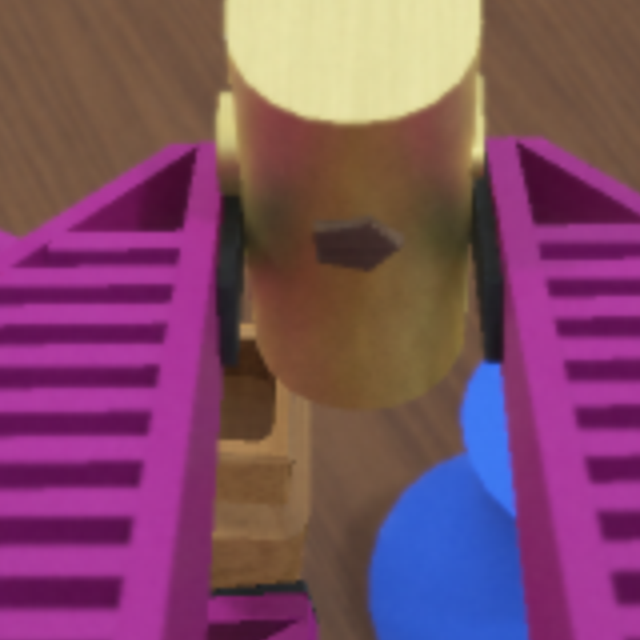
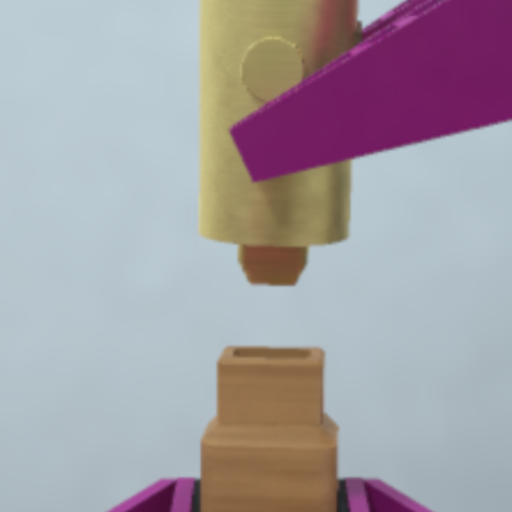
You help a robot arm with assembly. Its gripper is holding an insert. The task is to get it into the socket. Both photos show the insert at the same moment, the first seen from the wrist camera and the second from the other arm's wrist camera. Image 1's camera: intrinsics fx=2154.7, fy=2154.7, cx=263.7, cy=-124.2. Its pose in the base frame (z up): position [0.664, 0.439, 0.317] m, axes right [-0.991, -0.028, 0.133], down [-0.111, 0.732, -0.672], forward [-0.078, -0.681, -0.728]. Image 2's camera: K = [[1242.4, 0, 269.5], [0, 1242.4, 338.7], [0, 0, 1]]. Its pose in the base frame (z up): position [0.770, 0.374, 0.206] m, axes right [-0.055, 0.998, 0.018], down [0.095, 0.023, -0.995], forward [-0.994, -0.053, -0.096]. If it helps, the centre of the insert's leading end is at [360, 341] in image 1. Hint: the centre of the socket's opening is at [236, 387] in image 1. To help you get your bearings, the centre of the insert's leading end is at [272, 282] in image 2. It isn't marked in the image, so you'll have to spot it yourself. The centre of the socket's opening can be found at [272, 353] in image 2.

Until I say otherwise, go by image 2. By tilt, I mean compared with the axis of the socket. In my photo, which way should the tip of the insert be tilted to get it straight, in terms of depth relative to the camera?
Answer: Toward the camera
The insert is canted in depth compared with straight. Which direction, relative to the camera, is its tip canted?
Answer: Away from the camera
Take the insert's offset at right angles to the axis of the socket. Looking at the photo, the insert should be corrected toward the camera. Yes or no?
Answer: Yes
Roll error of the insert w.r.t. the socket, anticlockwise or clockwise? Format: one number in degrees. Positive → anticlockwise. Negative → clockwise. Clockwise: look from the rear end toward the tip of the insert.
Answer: -1
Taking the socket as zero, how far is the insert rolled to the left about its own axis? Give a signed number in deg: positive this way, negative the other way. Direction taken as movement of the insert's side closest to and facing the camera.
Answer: 1
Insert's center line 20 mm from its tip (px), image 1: [356, 159]
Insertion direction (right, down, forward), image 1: [-0.05, 0.68, 0.73]
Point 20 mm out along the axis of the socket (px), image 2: [274, 142]
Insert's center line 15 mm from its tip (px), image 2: [276, 133]
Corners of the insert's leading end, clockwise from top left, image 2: [251, 277], [296, 279], [295, 286], [248, 284]
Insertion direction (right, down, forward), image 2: [-0.01, 0.98, 0.17]
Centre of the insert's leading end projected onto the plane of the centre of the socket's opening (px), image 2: [272, 339]
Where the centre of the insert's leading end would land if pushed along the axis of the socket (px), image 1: [352, 388]
